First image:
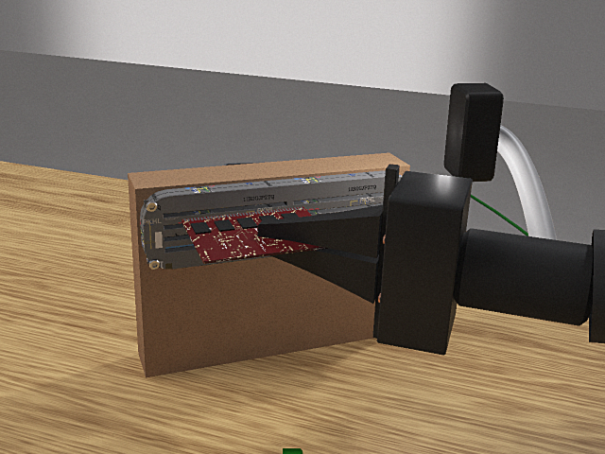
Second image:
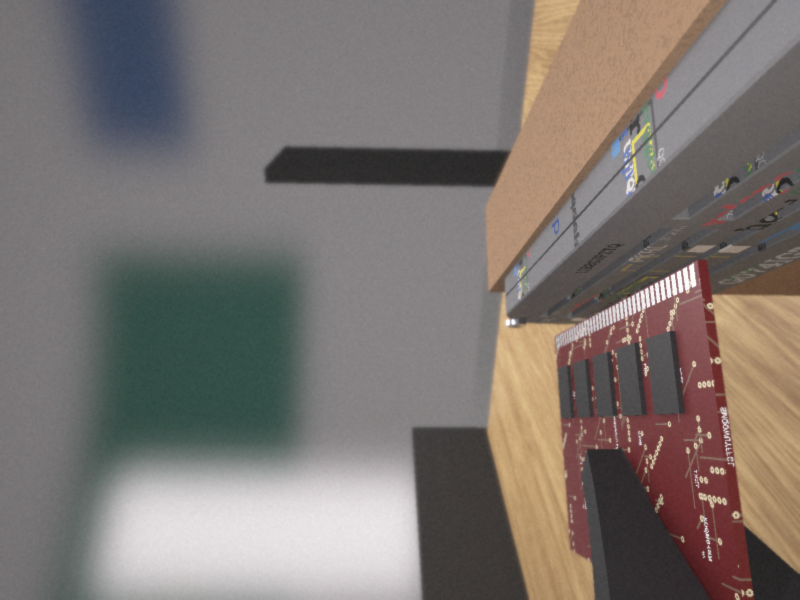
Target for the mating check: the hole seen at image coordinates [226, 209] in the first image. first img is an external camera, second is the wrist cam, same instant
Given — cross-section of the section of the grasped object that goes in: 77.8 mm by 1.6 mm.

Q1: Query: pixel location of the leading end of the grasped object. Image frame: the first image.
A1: (244, 213)
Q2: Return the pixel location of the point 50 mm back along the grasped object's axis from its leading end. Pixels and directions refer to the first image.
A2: (268, 247)
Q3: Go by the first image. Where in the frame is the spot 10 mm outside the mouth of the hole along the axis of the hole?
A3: (231, 215)
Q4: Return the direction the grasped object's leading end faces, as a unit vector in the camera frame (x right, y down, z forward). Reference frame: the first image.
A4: [-0.35, -0.39, 0.85]
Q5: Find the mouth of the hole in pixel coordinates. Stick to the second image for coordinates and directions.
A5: (588, 285)
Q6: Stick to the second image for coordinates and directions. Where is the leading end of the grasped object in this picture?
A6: (607, 309)
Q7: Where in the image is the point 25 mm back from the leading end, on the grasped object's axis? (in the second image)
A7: (618, 421)
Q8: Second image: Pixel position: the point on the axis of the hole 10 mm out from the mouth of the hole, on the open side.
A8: (591, 325)
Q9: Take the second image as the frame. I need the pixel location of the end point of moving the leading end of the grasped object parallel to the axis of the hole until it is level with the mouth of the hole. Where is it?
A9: (605, 275)
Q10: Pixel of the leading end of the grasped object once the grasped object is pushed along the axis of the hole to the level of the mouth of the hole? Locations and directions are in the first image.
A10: (240, 209)
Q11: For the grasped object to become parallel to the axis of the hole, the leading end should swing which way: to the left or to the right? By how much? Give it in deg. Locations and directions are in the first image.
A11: left, 0.5 deg
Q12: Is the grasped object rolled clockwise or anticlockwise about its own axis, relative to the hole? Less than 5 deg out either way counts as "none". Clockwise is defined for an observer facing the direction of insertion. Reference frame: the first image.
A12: none
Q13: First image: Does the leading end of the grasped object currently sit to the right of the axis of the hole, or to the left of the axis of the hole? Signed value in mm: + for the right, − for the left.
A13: 9
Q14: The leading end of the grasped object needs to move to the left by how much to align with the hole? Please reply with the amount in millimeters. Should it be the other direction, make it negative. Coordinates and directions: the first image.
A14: 9
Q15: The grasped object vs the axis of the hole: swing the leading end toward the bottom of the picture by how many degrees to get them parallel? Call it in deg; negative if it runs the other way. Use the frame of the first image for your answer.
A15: 1.0
